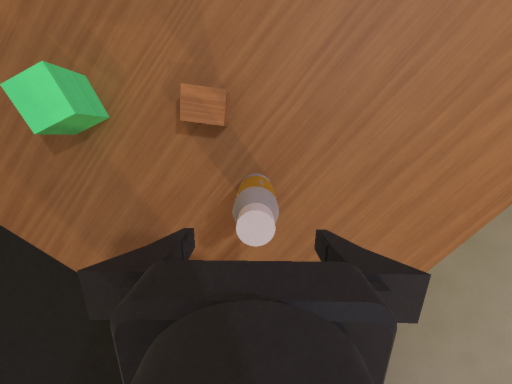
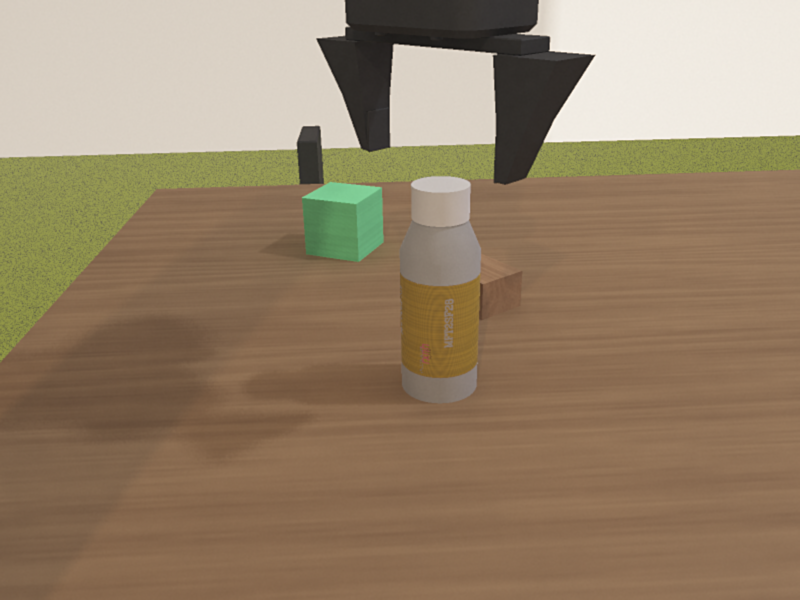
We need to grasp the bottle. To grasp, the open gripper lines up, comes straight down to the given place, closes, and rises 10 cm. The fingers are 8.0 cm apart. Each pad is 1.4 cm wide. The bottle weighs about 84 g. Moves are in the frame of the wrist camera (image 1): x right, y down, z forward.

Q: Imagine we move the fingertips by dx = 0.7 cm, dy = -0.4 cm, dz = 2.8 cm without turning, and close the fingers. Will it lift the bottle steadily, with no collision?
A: Yes.

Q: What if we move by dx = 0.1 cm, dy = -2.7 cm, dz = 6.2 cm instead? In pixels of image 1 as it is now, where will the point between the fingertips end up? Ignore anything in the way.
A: [256, 196]

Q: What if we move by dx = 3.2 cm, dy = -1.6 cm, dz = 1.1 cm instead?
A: [299, 212]
